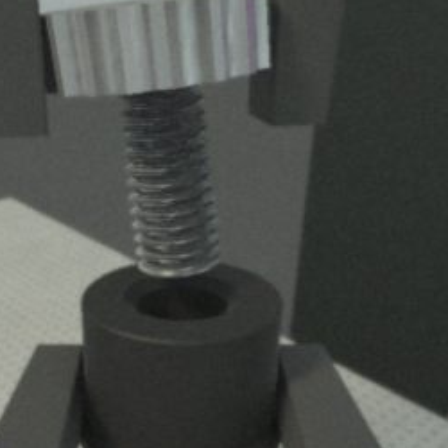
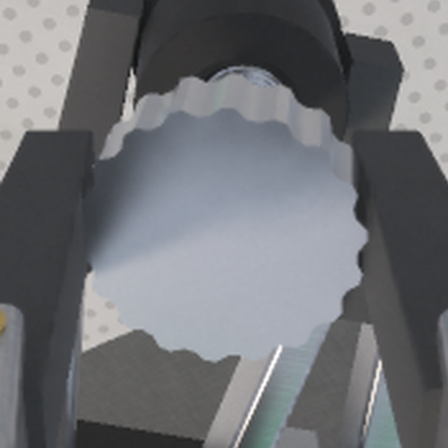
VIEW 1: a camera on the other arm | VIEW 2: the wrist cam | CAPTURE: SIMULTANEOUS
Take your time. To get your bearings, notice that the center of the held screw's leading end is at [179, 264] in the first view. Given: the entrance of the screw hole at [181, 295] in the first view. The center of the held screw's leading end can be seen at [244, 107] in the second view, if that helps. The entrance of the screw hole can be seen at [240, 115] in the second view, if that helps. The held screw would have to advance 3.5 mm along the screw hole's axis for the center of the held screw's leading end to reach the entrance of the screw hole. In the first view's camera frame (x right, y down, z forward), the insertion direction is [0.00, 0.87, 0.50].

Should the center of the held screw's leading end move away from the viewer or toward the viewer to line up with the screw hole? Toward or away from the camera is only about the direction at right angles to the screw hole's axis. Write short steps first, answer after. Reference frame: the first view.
The first view: leading end at [179, 264], screw hole at [181, 295]
The second view: leading end at [244, 107], screw hole at [240, 115]
Let g be the gap along the axis, d the offset away from the first view's camera, and s the offset to the right in the first view
s ≈ -0.3 mm
In the first view it looks 4.4 mm out along the axis: 0.91 g + 0.41 d = 4.4
In the second view it looks -1.0 mm out along the axis: 0.46 g - 0.85 d + 0.27 s = -1.0
Solving: g = 3.5 mm, d = 3.0 mm
Final answer: Toward

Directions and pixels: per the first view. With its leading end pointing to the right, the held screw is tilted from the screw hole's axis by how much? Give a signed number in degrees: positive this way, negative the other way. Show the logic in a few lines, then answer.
Leading end at [179, 264]
30 mm back along its center line: [153, 32]
If it were straight, that would be at [183, 31]
The difference has a component of 29.6 px to the left
At about 8.2 px/mm, that's 29.6 / 8.2 = 3.6 mm
Its tail end leans asin(3.6 / 30) = 7° that way, so its leading end points to the right
Final answer: 7

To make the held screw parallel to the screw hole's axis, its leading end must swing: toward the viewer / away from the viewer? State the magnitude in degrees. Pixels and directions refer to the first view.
Away, 2°
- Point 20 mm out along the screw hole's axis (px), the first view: [184, 150]
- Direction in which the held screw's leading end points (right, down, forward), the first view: [0.12, 0.88, 0.46]
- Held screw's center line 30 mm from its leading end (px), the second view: [222, 224]
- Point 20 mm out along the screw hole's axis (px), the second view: [246, 195]
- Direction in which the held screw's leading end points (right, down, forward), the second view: [0.13, -0.46, 0.88]
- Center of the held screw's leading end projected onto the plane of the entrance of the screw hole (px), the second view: [243, 95]
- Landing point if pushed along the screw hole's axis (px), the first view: [179, 286]

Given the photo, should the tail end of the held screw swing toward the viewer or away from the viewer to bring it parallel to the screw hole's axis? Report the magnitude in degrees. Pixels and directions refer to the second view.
Away, 4°

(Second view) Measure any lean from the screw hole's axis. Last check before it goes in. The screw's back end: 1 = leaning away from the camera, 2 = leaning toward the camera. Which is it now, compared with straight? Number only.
2

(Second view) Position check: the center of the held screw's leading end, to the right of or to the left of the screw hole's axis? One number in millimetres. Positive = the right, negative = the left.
0.6

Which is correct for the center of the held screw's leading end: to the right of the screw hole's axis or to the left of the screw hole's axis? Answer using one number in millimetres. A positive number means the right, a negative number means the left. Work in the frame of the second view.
0.6

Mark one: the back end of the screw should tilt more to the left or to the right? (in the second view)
right
